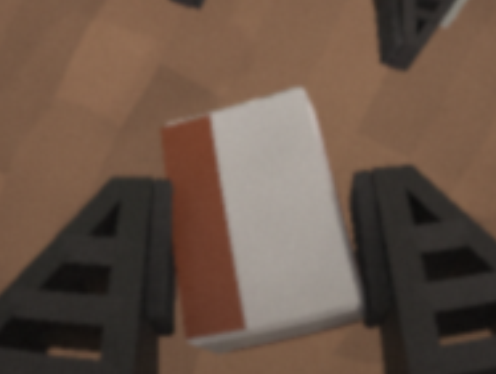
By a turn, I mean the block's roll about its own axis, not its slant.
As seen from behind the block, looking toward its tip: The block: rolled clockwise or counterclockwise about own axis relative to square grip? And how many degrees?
counterclockwise, 15 degrees
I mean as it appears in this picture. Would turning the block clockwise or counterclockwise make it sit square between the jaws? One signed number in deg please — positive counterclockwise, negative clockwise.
-15
